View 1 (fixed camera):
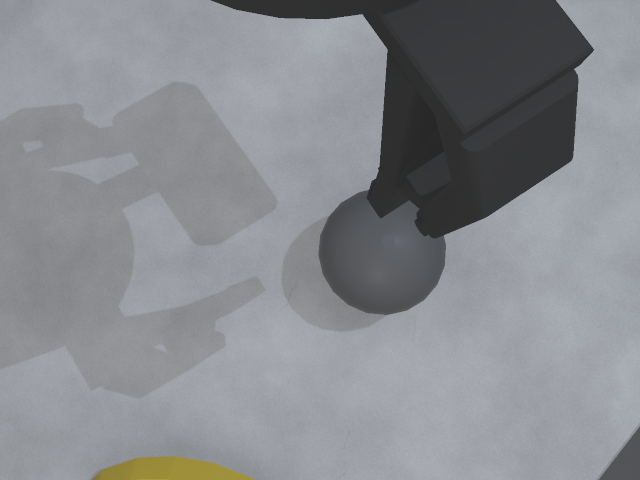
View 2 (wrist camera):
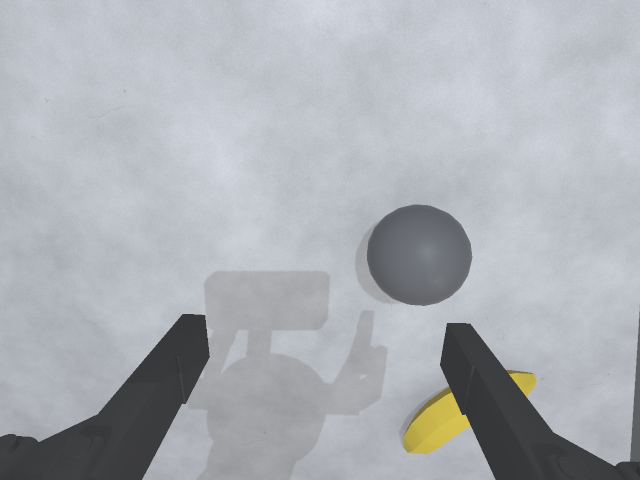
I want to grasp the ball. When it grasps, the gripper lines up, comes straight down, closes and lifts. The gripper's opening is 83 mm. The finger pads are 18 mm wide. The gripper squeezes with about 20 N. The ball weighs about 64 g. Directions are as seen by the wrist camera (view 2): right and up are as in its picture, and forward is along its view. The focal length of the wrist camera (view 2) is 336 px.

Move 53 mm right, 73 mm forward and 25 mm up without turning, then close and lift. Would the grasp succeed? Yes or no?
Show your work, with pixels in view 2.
Open fingertips: (343, 256) and (490, 261)
Their height above the table: 37 mm
Way in: clear.
The fingers overlap it by 22 mm from their tips.
Width at the pads: 56 mm
Once gripped, the pads press on it about 10° from head-on.
Weight: about 64 g
Center of mass: (417, 254), 1 mm horizontally from the middle of where it's gripped
The pads can hold that.
Answer: Yes
